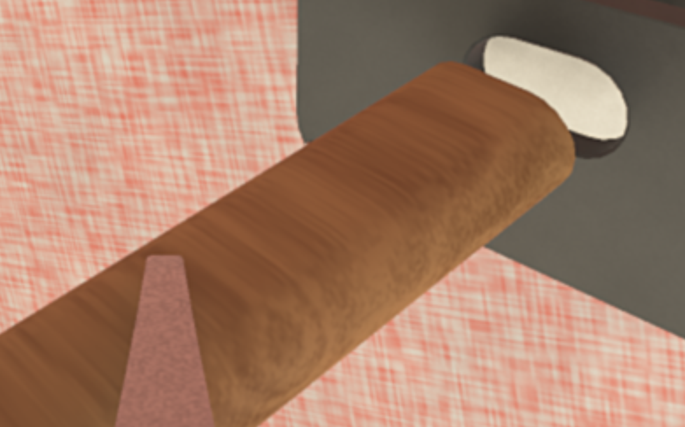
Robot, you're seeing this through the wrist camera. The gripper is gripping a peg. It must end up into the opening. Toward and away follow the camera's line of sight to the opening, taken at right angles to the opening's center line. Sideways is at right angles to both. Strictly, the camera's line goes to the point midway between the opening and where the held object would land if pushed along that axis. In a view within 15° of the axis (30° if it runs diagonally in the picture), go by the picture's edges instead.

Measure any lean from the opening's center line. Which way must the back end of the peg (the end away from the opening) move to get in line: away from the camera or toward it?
Toward it
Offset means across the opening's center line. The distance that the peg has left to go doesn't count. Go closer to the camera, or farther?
Closer.
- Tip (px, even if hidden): (498, 119)
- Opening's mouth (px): (540, 95)
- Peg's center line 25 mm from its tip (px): (409, 181)
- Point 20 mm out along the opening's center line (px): (487, 137)
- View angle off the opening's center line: 36°
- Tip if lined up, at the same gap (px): (506, 122)
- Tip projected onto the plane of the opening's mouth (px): (532, 93)
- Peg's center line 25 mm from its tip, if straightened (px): (424, 177)
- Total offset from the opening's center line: 1.6 mm
